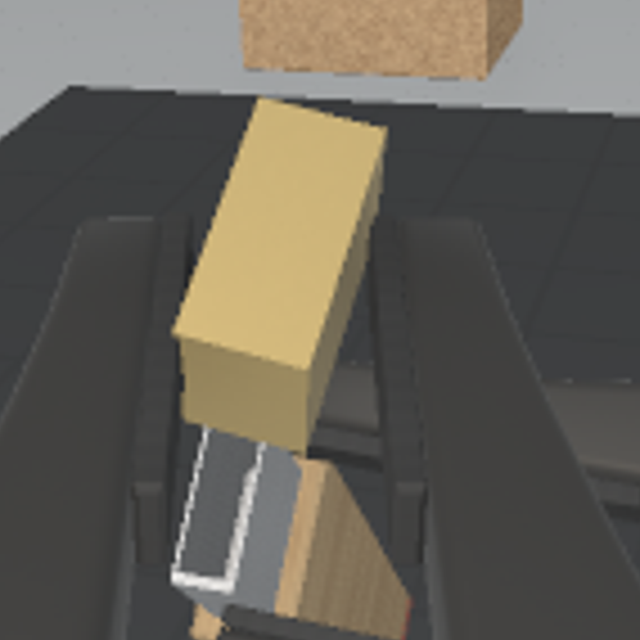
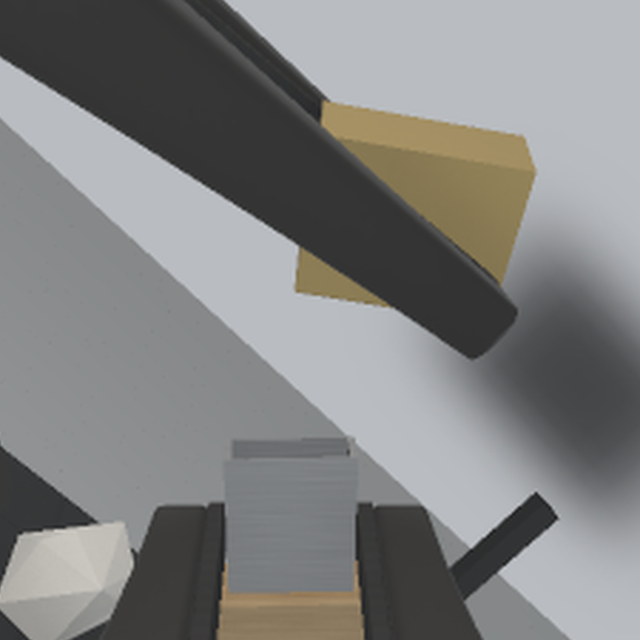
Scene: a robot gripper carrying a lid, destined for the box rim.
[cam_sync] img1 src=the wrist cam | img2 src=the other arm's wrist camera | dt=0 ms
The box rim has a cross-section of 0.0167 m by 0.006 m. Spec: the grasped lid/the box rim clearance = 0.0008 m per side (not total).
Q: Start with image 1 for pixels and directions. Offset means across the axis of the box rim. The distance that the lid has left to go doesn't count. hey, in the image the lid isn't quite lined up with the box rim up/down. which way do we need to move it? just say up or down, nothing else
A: down
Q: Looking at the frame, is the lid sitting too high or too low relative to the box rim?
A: Too high
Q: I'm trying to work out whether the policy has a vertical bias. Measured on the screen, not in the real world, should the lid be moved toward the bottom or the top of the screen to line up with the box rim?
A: Bottom
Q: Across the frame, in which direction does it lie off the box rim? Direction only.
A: right
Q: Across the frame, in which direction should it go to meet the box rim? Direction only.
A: left
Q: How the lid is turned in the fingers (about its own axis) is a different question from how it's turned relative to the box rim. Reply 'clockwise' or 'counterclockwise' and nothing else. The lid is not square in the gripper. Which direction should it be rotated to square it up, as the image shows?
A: counterclockwise
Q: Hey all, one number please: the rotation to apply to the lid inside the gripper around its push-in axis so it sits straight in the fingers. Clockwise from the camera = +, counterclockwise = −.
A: -17°
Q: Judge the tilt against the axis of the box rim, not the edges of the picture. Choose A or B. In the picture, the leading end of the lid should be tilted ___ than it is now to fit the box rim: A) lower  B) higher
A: B
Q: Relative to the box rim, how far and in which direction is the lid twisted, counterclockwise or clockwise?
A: It's twisted 4° clockwise.
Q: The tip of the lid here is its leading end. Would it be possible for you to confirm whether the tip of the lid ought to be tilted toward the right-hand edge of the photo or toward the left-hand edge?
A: It ought to be tilted toward the right-hand edge.
